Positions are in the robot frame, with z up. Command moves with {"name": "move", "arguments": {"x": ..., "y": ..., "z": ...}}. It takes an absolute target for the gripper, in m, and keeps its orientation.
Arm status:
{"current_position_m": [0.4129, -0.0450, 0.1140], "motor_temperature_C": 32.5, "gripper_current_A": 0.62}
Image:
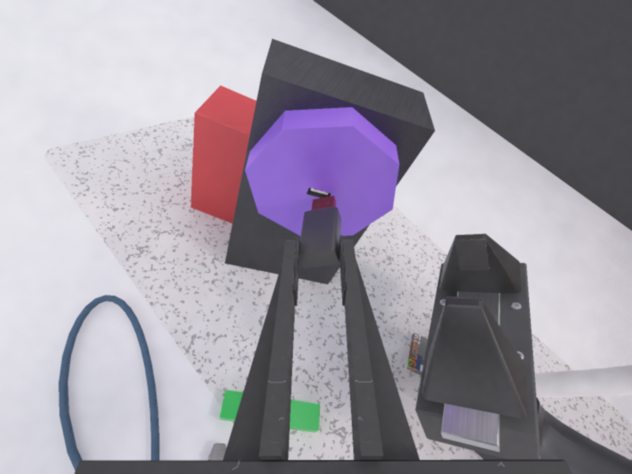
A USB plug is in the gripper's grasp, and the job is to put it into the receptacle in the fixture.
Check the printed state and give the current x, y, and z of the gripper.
[0.4129, -0.0450, 0.1140]
